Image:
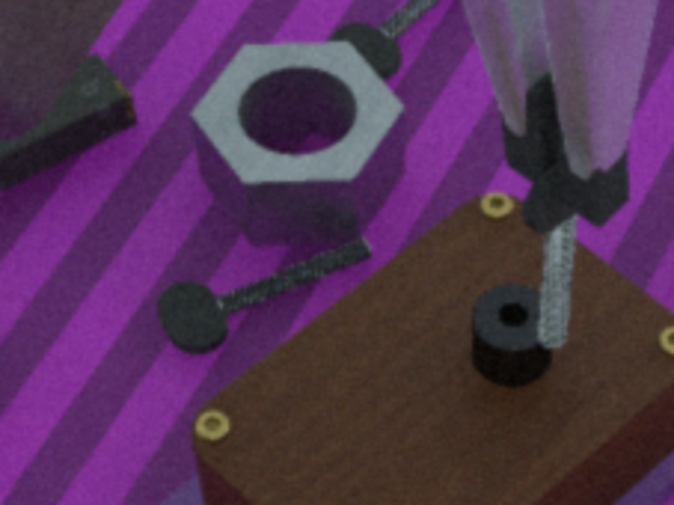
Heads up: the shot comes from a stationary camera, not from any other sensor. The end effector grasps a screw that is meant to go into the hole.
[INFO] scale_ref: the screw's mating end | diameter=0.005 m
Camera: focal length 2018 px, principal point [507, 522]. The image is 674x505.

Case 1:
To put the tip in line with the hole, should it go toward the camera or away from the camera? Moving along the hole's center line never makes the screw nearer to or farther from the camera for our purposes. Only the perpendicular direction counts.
away
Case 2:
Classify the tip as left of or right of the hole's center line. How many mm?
7 mm right
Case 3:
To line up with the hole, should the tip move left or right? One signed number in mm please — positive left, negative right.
7
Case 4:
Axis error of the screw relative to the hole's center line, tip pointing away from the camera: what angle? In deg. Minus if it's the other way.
0
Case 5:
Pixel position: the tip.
[552, 337]
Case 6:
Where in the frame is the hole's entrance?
[513, 315]
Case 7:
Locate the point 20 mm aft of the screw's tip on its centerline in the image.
[558, 266]
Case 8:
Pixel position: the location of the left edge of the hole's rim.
[498, 314]
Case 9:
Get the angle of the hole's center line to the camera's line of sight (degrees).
38
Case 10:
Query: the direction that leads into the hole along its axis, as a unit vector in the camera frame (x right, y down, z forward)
[-0.02, 0.52, 0.85]
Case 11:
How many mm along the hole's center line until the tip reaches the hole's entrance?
2 mm
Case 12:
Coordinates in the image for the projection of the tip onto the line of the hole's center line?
[513, 307]
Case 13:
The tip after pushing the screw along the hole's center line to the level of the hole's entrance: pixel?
[551, 344]
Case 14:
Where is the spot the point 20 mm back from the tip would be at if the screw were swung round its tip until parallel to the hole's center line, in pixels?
[557, 266]
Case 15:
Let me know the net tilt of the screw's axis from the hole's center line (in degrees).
0
